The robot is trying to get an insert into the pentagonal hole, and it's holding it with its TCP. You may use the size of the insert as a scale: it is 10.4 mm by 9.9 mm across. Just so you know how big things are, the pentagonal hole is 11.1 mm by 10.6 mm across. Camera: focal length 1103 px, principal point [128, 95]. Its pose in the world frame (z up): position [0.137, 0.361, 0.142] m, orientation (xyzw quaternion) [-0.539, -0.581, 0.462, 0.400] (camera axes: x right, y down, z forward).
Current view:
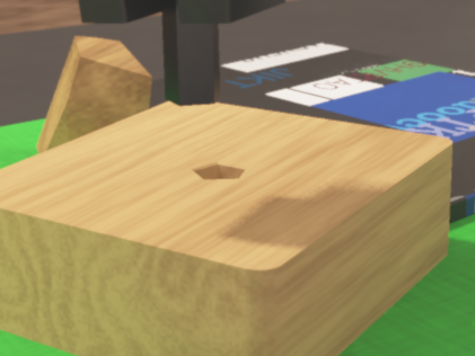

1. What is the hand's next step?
Roll the insert 5° clockwise, as seen from its top. Shift the insert 4.9 mm to the right and 24.5 mm away from the viewer. Then guide it straight in.

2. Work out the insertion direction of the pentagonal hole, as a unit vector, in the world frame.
[0.00, 0.00, -1.00]

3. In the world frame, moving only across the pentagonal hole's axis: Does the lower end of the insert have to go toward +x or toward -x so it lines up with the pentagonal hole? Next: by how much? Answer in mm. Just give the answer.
-x, 24.6 mm

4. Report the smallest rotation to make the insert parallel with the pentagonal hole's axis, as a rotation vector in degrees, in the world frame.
[-1, 1, 0]

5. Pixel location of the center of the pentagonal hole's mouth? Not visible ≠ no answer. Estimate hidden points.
[219, 171]

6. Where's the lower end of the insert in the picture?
[193, 99]

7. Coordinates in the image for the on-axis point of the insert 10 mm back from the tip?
[192, 46]

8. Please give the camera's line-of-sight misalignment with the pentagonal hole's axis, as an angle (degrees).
71°

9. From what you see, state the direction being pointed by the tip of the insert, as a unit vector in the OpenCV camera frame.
[0.05, 0.97, 0.23]

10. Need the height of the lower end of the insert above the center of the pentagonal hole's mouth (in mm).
22.4 mm

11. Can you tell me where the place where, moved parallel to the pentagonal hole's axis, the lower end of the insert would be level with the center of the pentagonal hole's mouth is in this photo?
[196, 212]
